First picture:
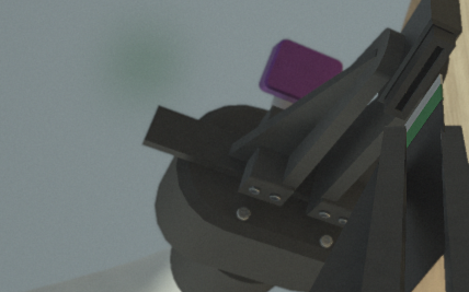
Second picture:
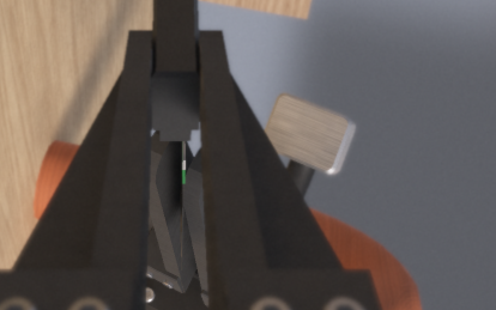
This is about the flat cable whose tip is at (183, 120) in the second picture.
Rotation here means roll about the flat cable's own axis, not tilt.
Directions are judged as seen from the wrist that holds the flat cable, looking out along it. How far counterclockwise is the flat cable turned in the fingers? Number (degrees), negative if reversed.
-28.5
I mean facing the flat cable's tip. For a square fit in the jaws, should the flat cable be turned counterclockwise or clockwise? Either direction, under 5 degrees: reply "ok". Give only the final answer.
clockwise
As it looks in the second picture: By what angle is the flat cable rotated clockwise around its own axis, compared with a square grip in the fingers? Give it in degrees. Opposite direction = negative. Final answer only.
-28.5
